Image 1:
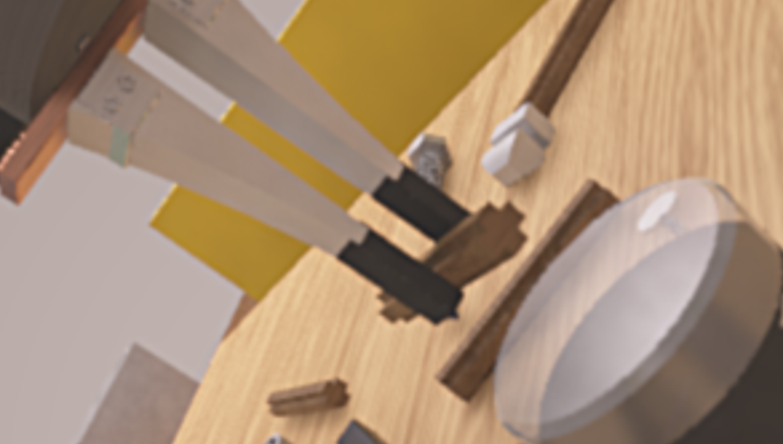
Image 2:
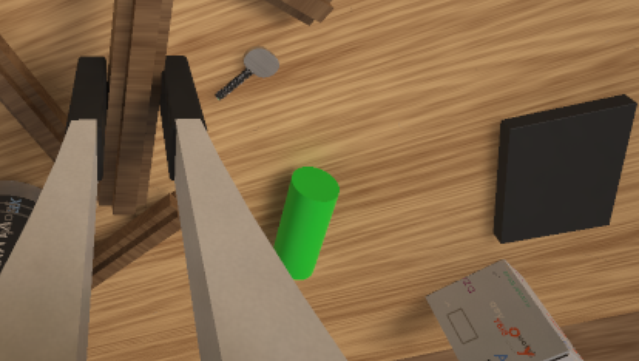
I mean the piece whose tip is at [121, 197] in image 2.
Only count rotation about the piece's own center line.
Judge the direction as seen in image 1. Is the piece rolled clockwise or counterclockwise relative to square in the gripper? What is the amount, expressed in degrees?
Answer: 7° clockwise
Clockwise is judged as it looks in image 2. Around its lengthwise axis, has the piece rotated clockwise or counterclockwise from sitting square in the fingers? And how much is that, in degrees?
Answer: 7° counterclockwise
